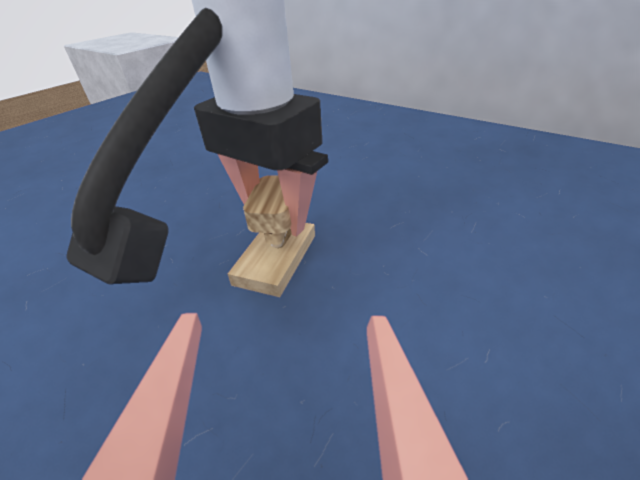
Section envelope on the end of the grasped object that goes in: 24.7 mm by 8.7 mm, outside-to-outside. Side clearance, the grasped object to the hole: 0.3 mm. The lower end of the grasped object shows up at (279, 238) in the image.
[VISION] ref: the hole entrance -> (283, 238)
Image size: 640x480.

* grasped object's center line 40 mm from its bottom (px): (272, 193)
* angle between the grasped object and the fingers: 0 deg
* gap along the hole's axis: 4 mm
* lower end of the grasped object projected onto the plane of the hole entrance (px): (280, 242)

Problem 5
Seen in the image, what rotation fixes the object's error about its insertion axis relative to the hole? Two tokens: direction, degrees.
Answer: clockwise 11

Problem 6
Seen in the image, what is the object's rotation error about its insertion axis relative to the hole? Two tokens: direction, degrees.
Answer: anticlockwise 11

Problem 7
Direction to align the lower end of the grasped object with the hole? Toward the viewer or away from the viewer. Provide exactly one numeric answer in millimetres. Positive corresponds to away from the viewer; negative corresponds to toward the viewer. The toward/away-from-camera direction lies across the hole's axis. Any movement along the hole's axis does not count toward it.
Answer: 5

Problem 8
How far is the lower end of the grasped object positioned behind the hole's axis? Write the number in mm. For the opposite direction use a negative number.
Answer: -5

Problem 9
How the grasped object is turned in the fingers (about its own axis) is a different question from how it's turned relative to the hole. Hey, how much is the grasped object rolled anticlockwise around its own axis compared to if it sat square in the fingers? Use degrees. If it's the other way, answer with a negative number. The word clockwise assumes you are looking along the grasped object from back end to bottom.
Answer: 25

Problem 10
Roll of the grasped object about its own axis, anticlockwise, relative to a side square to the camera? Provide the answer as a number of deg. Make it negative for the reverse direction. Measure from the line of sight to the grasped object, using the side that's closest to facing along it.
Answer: -19

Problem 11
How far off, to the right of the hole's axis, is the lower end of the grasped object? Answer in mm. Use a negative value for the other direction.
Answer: -3

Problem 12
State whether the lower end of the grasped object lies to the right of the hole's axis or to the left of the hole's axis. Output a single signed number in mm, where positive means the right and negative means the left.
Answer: -3

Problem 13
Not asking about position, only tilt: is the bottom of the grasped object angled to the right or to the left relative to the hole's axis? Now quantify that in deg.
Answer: 0 deg
